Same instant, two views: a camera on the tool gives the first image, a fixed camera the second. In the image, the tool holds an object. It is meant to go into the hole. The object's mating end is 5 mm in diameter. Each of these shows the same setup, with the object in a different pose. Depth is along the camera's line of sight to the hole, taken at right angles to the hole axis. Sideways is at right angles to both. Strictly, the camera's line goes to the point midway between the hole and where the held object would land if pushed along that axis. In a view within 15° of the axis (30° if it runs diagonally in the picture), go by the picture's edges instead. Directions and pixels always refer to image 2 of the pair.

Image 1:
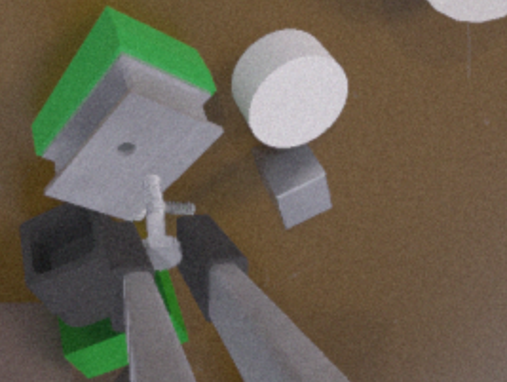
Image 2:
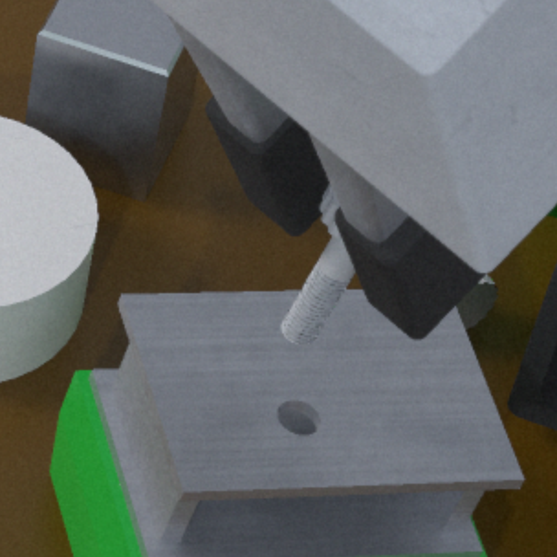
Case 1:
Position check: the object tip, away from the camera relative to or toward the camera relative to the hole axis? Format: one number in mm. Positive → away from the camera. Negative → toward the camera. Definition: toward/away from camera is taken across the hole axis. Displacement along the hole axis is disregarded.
3.4

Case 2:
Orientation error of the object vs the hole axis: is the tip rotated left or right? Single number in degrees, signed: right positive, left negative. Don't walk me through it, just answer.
-4.2
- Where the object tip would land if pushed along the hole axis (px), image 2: [272, 385]

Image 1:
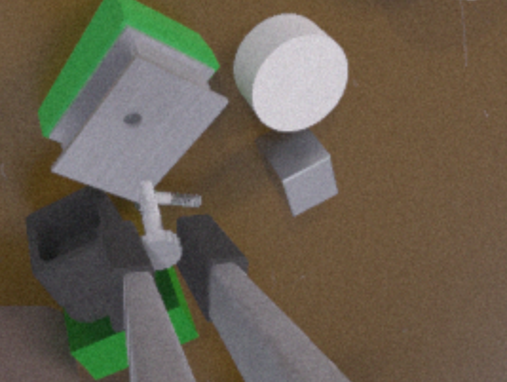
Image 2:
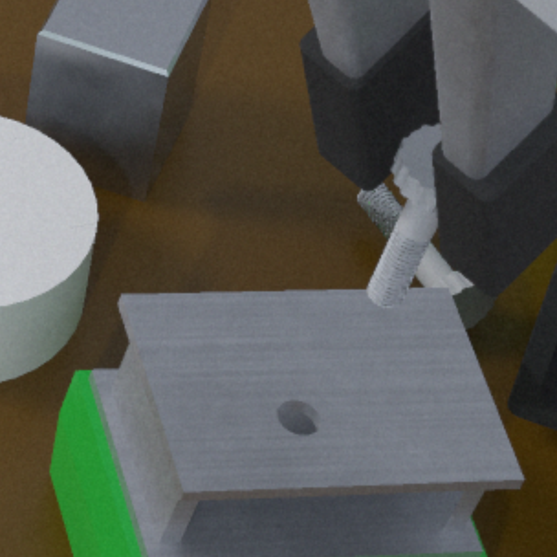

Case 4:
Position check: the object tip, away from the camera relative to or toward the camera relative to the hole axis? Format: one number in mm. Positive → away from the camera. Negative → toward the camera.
10.3

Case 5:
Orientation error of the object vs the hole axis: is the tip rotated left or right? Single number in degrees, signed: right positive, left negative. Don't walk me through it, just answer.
0.7
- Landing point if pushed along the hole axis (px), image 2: [343, 377]

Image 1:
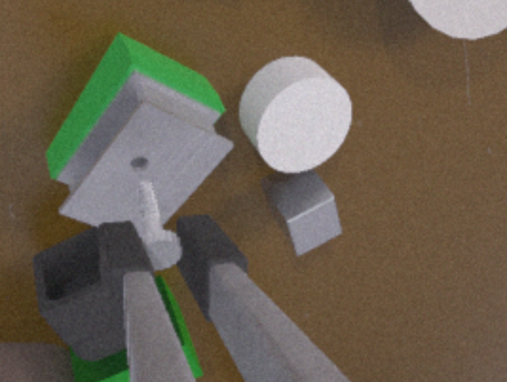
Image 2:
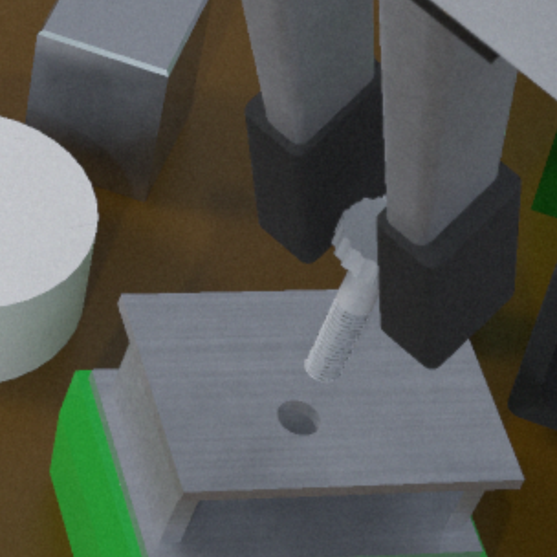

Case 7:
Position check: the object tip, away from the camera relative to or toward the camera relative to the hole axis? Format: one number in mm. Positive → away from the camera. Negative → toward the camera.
-0.4

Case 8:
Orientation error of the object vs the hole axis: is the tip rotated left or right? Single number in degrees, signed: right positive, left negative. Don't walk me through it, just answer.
0.0
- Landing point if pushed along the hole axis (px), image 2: [297, 419]
